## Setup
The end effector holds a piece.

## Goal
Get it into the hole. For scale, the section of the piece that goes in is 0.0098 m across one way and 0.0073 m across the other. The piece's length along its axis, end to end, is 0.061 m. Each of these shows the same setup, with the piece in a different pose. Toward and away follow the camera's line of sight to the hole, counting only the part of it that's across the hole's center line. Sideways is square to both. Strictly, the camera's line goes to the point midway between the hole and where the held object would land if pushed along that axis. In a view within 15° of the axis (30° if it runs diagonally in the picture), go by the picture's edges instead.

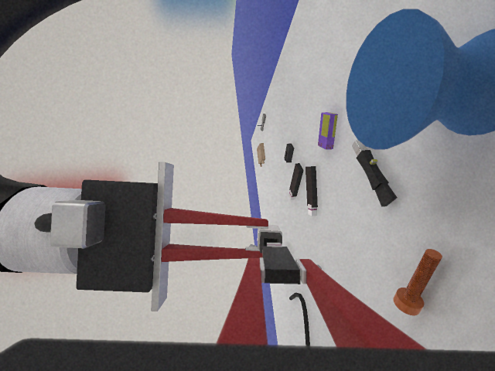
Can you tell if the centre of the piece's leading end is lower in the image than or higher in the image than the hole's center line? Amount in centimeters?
higher, 0.16 cm

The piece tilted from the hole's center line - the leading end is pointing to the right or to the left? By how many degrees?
right, 1°

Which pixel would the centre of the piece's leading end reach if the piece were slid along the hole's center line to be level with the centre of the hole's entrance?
[271, 242]

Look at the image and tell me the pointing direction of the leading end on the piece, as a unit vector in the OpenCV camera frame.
[0.05, 0.05, 1.00]

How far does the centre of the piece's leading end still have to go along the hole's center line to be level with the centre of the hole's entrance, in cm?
Can't tell exactly from nearly end-on: about 1.30 to 3.30 cm. A look from the side would settle it.

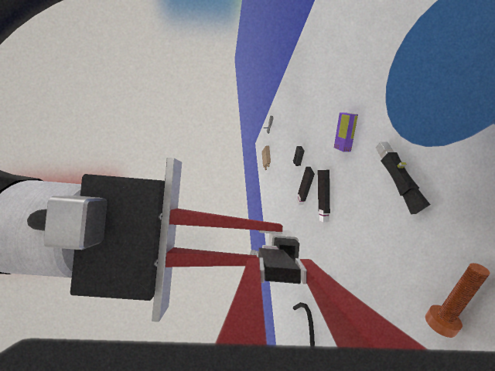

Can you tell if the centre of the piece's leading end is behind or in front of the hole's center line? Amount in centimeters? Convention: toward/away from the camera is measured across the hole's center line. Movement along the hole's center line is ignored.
in front, 0.62 cm

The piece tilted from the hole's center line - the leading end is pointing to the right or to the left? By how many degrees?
left, 3°

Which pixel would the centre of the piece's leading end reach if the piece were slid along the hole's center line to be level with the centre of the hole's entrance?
[268, 250]

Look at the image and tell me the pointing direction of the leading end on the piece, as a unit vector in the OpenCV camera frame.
[-0.02, 0.09, 1.00]

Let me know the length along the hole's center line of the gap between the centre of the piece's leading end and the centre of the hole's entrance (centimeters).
0.08 cm

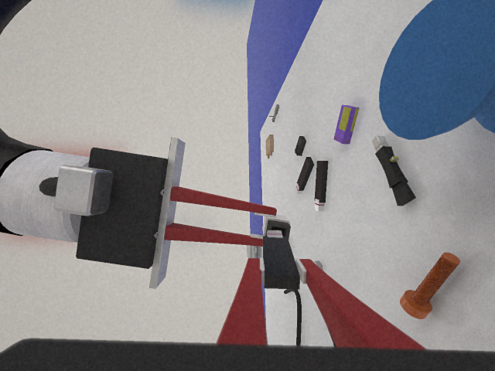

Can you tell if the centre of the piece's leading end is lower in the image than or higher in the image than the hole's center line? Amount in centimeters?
higher, 0.12 cm

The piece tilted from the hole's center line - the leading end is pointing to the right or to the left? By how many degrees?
right, 1°

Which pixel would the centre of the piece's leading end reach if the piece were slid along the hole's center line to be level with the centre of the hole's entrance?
[272, 231]

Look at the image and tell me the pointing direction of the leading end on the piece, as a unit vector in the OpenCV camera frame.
[0.05, -0.15, 0.99]

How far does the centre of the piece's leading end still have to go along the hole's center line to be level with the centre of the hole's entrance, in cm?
Can't tell exactly from nearly end-on: about 0.80 to 2.80 cm. A look from the side would settle it.

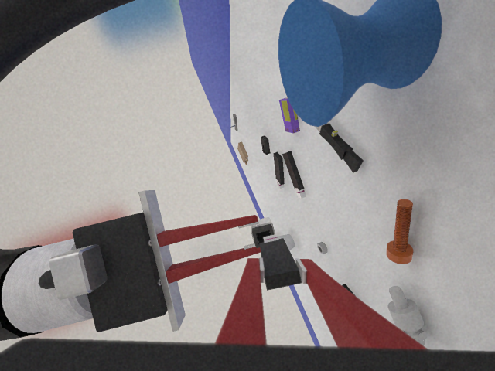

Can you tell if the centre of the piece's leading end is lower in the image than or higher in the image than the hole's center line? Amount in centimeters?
higher, 0.33 cm

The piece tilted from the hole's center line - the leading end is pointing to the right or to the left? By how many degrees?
left, 1°

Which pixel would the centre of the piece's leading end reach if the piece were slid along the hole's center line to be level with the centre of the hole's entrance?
[268, 233]

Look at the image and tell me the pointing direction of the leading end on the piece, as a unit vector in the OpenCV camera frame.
[0.01, -0.06, 1.00]

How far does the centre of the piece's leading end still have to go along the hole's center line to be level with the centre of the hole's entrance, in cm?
Can't tell exactly from nearly end-on: about 2.00 to 4.10 cm. A look from the side would settle it.

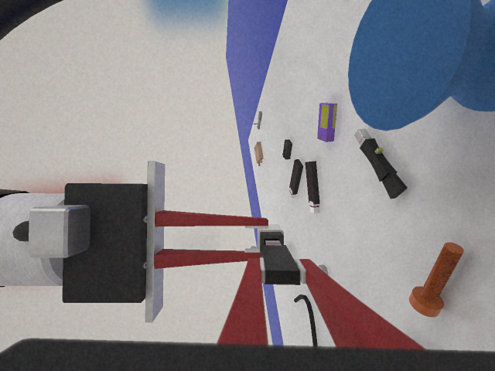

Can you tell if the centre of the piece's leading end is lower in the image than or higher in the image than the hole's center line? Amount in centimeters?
0.00 cm

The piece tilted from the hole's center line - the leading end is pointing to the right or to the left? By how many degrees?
0°

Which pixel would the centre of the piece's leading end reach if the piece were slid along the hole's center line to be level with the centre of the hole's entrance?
[272, 244]

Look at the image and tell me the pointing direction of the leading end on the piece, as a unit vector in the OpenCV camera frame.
[0.03, 0.02, 1.00]

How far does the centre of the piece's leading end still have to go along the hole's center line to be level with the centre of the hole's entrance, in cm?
Can't tell exactly from nearly end-on: about 0.00 to 1.70 cm. A look from the side would settle it.

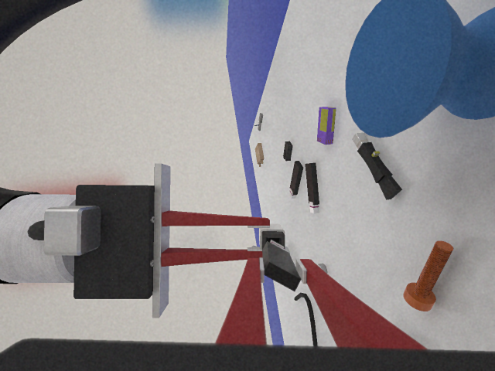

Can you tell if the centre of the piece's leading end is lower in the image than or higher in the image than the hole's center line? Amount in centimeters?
lower, 0.02 cm

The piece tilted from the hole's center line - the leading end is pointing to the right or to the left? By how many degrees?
right, 2°

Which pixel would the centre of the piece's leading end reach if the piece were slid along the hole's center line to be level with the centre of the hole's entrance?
[273, 243]

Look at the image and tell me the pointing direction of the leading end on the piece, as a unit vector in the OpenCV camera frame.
[0.06, 0.04, 1.00]

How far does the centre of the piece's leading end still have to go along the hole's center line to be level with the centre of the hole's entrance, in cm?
Can't tell exactly from nearly end-on: about 0.70 to 2.60 cm. A look from the side would settle it.

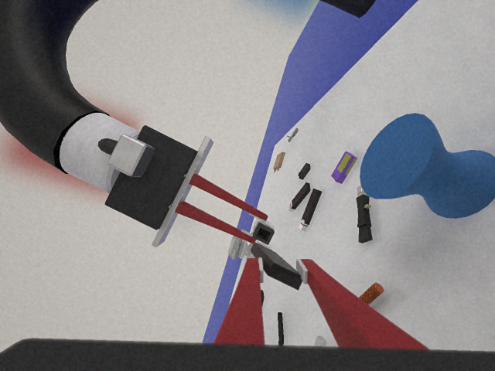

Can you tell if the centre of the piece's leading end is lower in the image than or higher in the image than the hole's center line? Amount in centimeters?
higher, 0.22 cm

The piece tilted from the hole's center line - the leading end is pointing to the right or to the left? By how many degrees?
left, 10°

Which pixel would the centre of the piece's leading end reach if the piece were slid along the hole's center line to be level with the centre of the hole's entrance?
[258, 232]

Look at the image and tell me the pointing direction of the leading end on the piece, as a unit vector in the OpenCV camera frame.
[-0.15, 0.05, 0.99]

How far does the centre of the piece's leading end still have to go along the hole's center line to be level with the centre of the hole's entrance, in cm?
Can't tell exactly from nearly end-on: about 5.50 to 7.90 cm. A look from the side would settle it.
